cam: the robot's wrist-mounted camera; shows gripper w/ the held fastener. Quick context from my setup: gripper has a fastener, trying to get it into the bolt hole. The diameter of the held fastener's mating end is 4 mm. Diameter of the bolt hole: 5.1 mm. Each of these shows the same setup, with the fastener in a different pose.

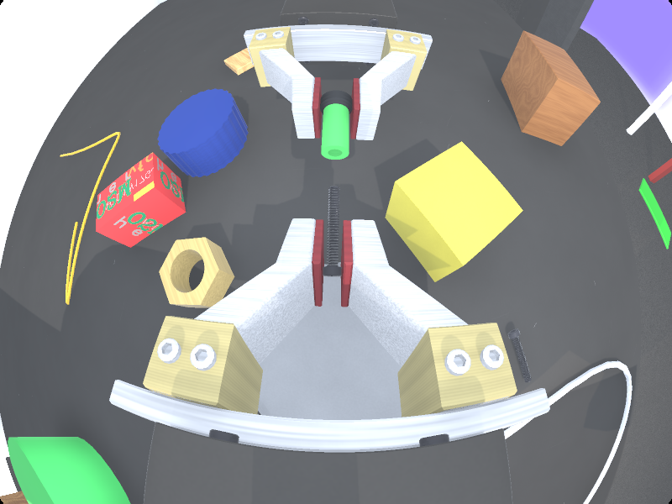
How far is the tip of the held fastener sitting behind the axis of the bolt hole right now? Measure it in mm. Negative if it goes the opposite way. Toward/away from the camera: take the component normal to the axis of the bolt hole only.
0.0
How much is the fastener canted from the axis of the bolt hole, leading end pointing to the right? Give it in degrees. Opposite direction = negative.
0
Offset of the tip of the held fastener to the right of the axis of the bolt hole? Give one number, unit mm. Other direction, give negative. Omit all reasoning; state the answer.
0.0

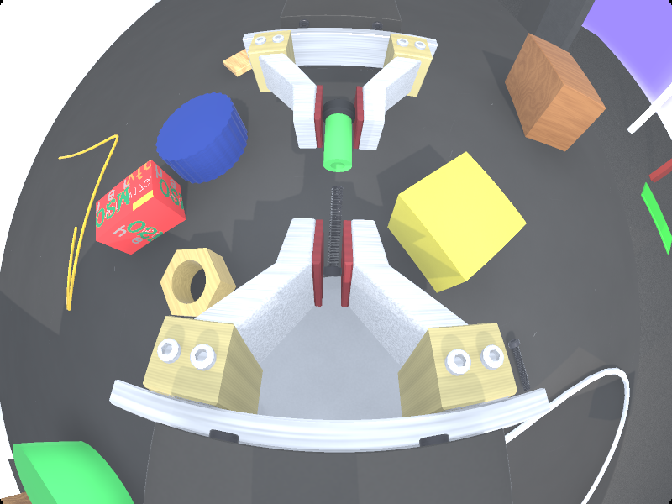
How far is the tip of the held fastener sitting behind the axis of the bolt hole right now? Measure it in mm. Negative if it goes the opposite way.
-0.5
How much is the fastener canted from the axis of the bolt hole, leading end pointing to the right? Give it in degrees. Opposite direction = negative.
2
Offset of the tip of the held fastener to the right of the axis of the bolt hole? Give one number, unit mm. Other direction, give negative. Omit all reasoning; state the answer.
0.0

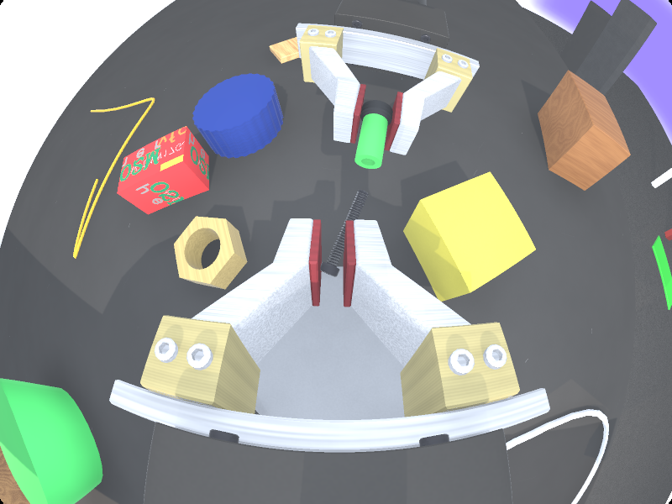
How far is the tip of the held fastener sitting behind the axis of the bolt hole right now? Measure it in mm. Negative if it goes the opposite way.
-3.1
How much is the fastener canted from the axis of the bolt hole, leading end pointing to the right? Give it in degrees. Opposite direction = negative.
12
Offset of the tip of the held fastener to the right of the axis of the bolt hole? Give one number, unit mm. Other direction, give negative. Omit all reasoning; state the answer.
0.2

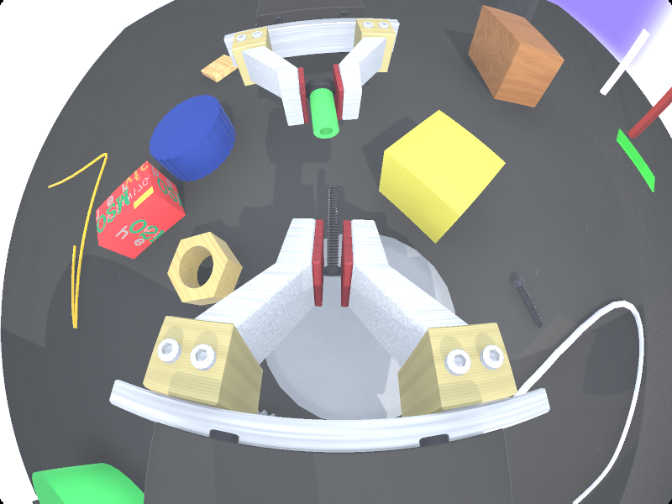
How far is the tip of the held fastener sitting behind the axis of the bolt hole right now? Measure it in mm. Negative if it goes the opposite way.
-3.0
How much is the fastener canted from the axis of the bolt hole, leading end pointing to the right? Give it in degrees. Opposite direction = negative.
8
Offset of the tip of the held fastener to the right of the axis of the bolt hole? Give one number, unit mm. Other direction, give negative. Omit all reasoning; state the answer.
0.0

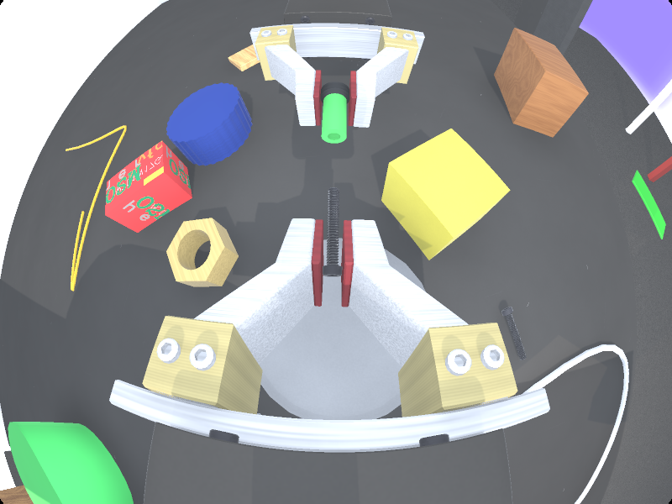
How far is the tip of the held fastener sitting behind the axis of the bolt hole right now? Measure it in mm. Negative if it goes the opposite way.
-4.1
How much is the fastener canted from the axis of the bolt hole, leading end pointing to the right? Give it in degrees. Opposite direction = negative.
0
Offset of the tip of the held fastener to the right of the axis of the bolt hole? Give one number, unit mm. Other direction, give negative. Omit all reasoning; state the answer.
0.4

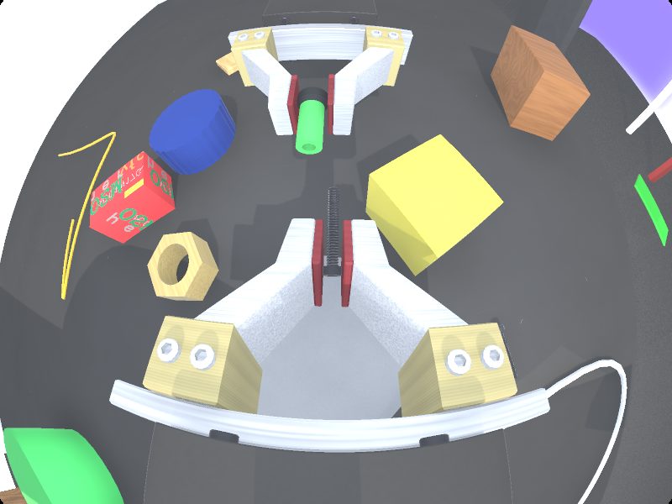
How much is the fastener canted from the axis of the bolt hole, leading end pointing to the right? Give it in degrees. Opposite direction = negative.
0
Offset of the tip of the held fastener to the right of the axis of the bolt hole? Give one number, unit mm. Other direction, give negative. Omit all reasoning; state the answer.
9.5

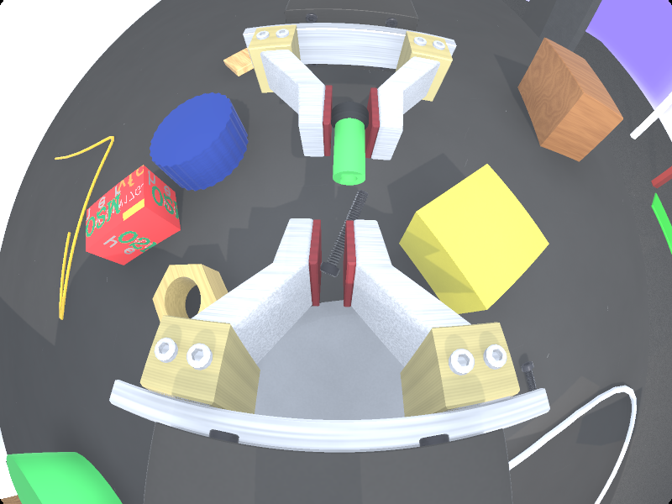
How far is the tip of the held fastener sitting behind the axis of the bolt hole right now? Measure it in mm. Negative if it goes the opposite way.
9.3
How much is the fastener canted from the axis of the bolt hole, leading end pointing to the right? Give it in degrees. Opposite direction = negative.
22
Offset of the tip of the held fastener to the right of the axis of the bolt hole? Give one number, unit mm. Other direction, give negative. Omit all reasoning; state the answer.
4.6

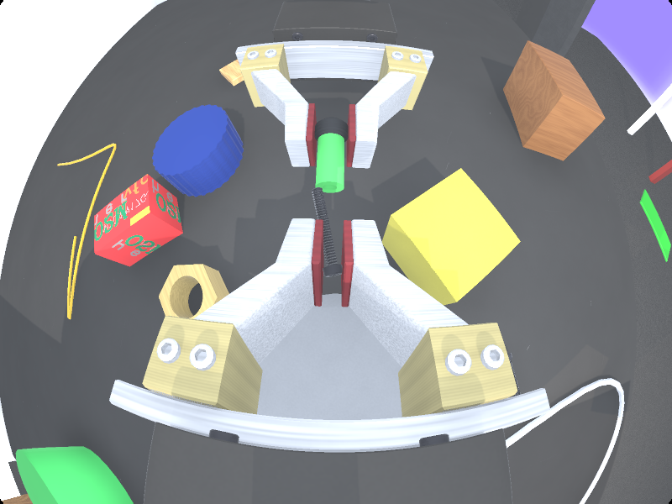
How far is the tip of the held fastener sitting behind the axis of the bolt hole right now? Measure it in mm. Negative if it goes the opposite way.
-1.8
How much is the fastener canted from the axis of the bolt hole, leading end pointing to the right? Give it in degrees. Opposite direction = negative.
-12
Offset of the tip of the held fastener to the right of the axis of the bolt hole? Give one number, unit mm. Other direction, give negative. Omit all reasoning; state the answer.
-4.4
